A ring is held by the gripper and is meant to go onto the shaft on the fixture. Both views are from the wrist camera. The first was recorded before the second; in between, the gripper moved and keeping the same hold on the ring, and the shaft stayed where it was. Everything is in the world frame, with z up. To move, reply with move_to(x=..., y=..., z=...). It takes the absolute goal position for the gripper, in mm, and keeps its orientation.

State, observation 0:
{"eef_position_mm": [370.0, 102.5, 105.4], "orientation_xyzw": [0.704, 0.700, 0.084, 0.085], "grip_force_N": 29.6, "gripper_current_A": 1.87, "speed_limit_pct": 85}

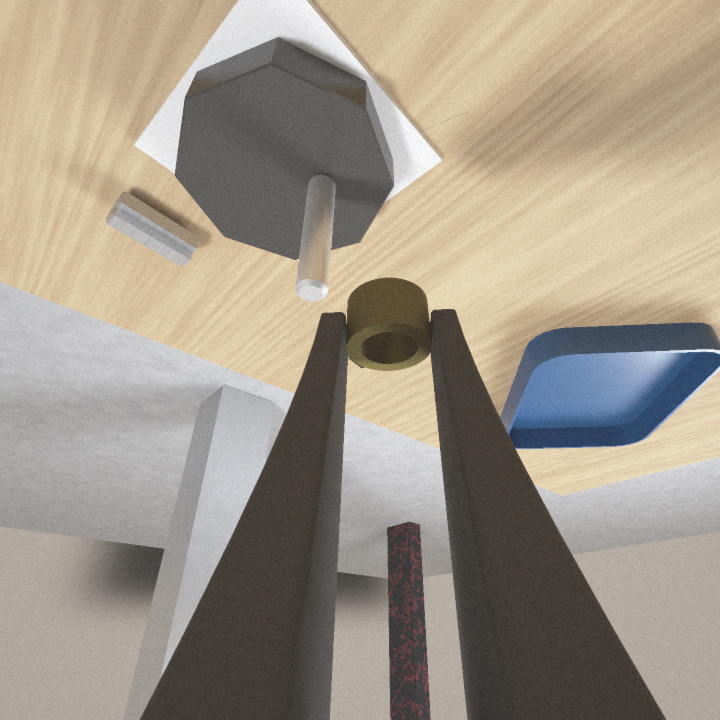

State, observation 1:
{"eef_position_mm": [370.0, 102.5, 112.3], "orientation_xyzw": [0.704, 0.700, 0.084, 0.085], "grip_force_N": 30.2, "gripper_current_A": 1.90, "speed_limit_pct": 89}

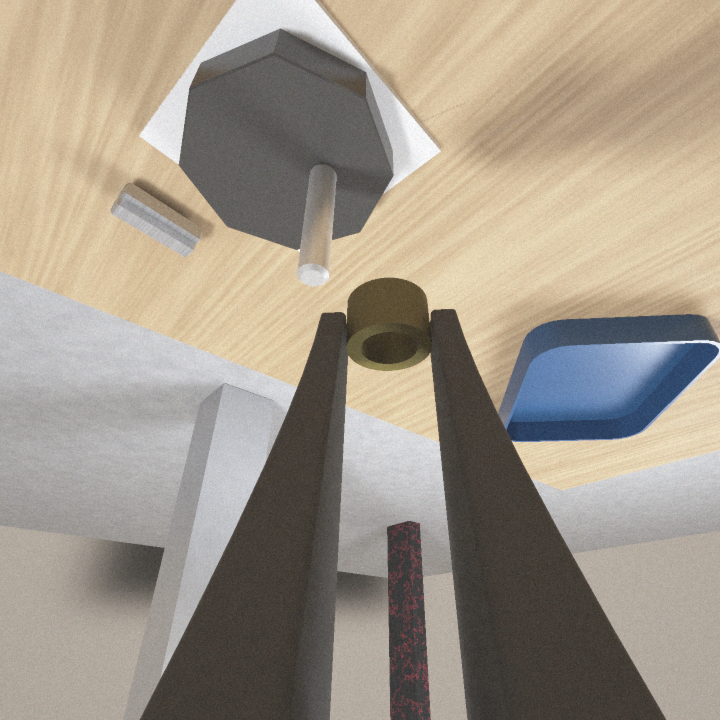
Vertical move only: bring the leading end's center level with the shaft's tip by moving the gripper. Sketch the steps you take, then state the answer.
Now at [370.0, 102.5, 112.3]
Move by [0.0, 0.0, -21.2]
x: 370.0 + 0.0 = 370.0
y: 102.5 + 0.0 = 102.5
z: 112.3 - 21.2 = 91.1
Answer: move_to(x=370.0, y=102.5, z=91.1)
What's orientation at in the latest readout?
[0.704, 0.700, 0.084, 0.085]
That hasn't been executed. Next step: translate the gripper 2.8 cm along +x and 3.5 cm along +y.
move_to(x=398.0, y=137.5, z=112.3)
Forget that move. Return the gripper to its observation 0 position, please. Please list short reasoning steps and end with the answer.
Now at [370.0, 102.5, 112.3]
Move by [0.0, 0.0, -6.9]
x: 370.0 + 0.0 = 370.0
y: 102.5 + 0.0 = 102.5
z: 112.3 - 6.9 = 105.4
Answer: move_to(x=370.0, y=102.5, z=105.4)
